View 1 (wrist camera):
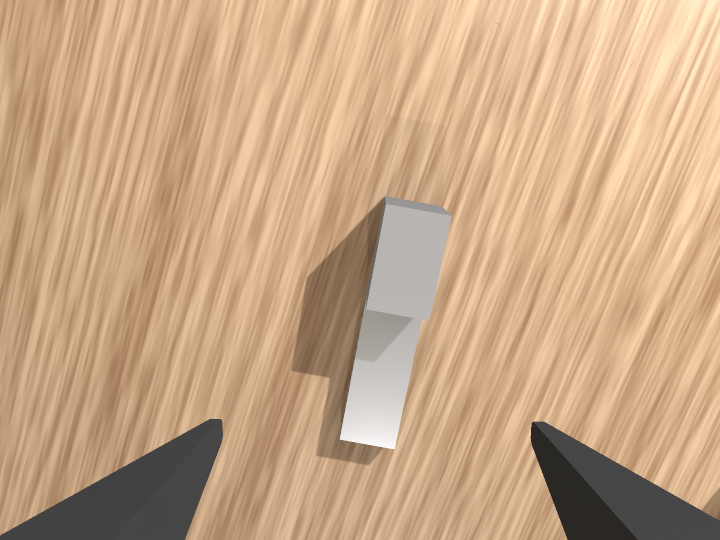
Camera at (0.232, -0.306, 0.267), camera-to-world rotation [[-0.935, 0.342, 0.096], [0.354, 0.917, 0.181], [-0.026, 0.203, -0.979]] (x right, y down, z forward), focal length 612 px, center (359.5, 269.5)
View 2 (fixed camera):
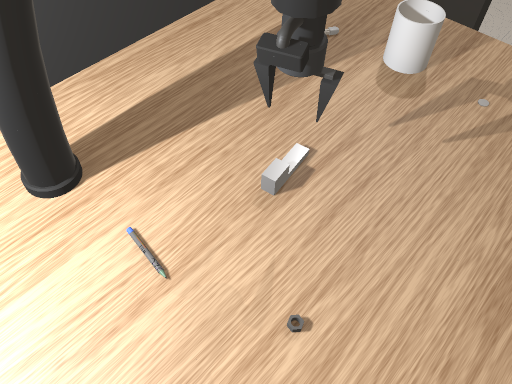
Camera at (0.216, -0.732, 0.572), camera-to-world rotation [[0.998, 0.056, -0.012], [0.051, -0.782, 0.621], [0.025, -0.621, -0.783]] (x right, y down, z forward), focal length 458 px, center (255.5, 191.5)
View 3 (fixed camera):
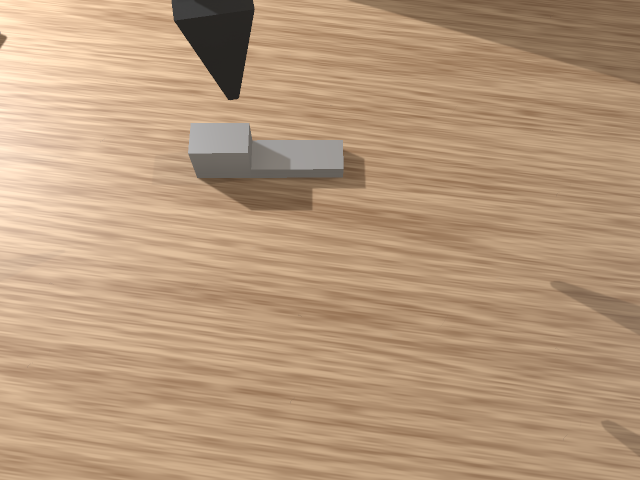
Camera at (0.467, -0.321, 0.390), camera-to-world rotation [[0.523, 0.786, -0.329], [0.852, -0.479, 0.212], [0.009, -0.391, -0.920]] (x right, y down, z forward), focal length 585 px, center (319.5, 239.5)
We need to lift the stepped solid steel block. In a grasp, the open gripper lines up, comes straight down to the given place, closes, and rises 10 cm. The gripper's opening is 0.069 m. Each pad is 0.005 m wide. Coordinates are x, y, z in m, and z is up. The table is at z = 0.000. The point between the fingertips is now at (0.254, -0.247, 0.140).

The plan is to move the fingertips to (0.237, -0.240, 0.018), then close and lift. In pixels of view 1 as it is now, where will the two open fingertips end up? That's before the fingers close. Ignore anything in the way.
(338, 296) and (502, 297)

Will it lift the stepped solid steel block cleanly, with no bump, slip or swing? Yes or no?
Yes

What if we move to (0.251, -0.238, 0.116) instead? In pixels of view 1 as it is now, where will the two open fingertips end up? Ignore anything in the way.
(268, 413) and (528, 415)

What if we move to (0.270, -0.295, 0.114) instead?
(115, 240) and (384, 240)
